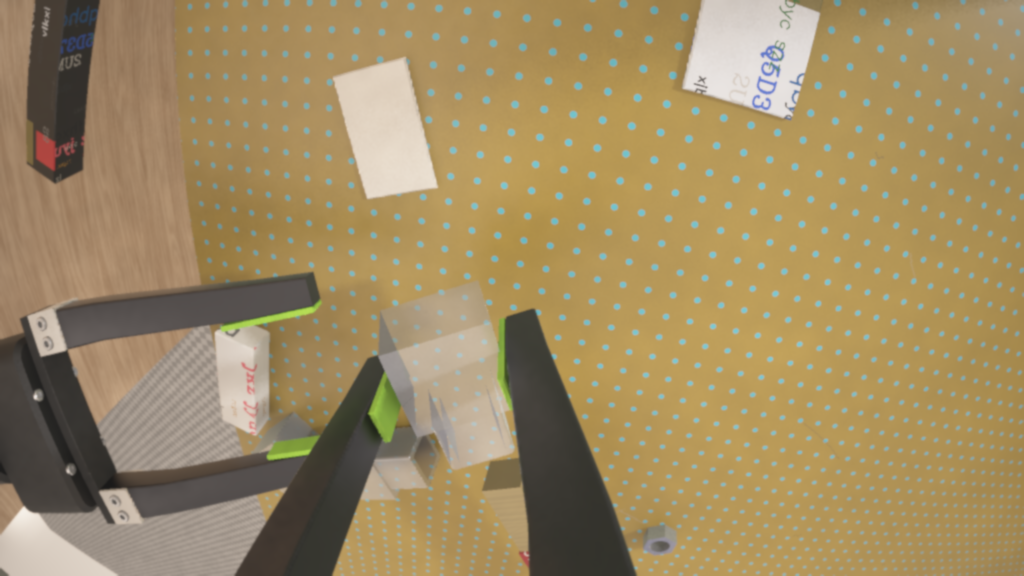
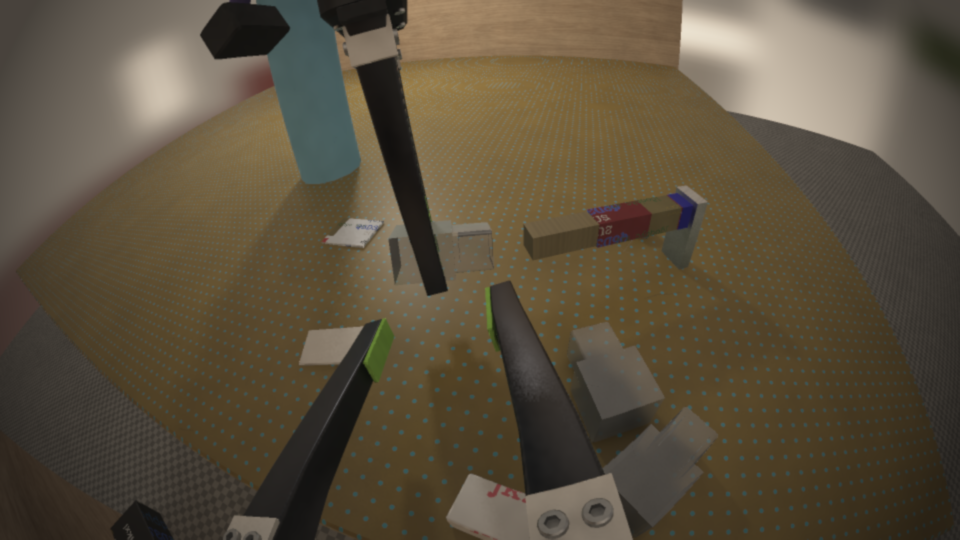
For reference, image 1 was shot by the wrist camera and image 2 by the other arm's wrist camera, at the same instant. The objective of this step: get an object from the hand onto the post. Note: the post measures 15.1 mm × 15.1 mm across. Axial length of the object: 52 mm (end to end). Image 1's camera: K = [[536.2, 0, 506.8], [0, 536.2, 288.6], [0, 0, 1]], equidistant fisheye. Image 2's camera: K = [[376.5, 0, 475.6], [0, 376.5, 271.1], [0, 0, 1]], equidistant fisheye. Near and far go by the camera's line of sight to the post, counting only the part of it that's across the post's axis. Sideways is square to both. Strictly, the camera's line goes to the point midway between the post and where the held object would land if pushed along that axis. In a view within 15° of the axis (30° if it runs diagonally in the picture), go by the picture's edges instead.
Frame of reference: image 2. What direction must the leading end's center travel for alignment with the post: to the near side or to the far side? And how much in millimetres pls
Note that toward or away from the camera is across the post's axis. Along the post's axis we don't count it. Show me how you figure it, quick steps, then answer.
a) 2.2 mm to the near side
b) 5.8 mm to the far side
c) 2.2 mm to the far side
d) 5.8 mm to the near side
Image 2: leading end at [490, 245], post at [528, 241]
Image 1: leading end at [479, 439], post at [504, 473]
Let g be the gap along the axis, d the offset away from image 2's camera, and s the offset downward in image 2
s ≈ -2.6 mm
In image 2 it looks 20.2 mm out along the axis: 0.96 g + 0.28 d = 20.2
In image 1 it looks -1.9 mm across the axis (right is positive): 0.99 d - 0.1 s = -1.9
Solving: g = 21.7 mm, d = -2.2 mm
Answer: c

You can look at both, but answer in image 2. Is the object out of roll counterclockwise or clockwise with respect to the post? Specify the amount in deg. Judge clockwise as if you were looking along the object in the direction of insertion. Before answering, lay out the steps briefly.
Across its leading end, its midline runs from [489, 225] to [491, 264]
Matched to the post, that would run from [490, 228] to [490, 260]
So it's rolled about 21° counterclockwise
Answer: counterclockwise, 21°

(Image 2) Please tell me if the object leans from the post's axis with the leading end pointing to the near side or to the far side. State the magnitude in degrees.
near side, 5°

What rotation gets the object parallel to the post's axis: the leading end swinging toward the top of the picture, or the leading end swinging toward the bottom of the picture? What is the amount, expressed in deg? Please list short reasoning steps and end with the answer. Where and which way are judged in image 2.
Leading end at [490, 245]
50 mm back along its center line: [398, 253]
If it were straight, that would be at [399, 265]
The difference has a component of 11.9 px toward the top of the picture
At about 1.87 px/mm, that's 11.9 / 1.87 = 6.4 mm
Its rear end leans asin(6.4 / 50) = 7° that way, so its leading end points toward the bottom of the picture
Answer: up, 7°

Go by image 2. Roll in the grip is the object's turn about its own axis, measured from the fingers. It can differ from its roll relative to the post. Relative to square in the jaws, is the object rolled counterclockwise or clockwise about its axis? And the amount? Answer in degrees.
counterclockwise, 8°

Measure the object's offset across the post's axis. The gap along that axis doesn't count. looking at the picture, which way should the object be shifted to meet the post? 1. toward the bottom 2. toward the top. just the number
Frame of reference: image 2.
1

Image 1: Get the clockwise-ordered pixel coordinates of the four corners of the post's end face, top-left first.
[490, 461], [526, 456], [520, 487], [481, 491]

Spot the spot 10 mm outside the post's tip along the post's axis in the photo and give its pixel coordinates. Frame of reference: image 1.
[494, 455]

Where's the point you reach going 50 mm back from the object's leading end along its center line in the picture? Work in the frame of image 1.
[432, 321]

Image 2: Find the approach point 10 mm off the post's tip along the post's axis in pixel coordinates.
[511, 245]

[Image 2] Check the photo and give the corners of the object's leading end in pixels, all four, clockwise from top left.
[487, 221], [491, 230], [494, 270], [489, 258]

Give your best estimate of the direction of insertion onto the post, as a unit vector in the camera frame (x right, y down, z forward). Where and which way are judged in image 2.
[0.97, -0.22, 0.13]

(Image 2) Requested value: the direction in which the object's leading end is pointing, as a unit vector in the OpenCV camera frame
[0.99, -0.09, 0.05]

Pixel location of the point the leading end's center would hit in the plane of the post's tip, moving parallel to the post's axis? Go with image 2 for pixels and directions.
[528, 237]

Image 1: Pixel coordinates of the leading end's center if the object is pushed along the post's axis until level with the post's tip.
[502, 480]

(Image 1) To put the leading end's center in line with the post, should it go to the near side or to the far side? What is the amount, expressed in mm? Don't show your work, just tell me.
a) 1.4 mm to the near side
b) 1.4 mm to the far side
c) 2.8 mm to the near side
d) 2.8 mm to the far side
d

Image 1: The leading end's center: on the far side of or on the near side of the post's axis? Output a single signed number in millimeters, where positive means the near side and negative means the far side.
2.8
